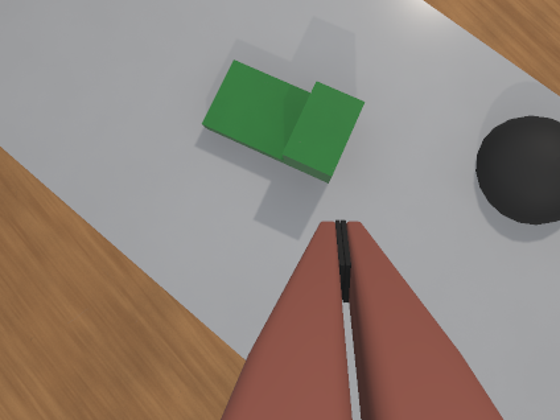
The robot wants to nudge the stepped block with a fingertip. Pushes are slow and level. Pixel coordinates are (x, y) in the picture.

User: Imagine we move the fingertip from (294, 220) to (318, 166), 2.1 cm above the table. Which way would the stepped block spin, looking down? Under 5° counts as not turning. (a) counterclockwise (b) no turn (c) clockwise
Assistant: a
